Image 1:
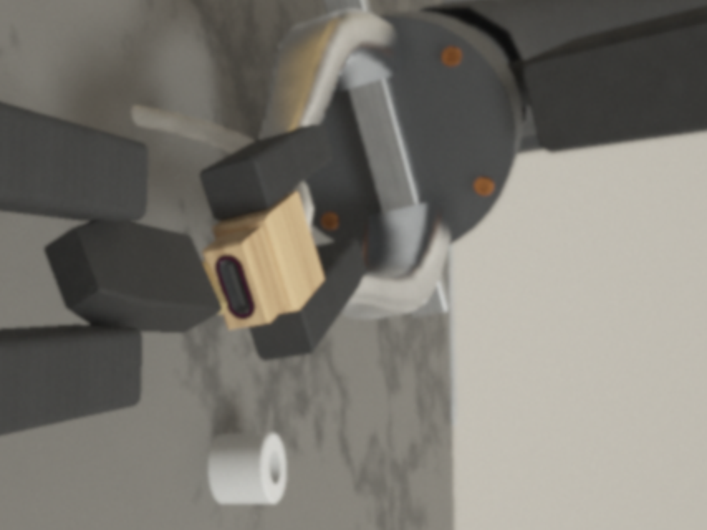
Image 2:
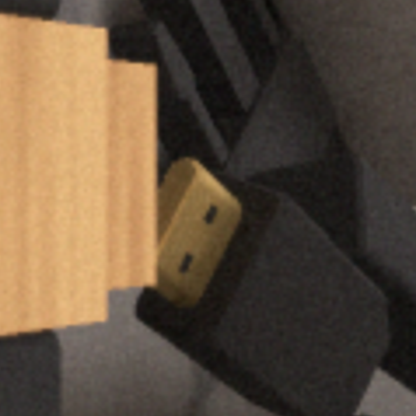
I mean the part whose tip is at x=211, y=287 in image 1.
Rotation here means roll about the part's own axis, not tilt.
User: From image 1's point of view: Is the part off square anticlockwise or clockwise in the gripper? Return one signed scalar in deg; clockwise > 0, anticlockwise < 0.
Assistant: -30
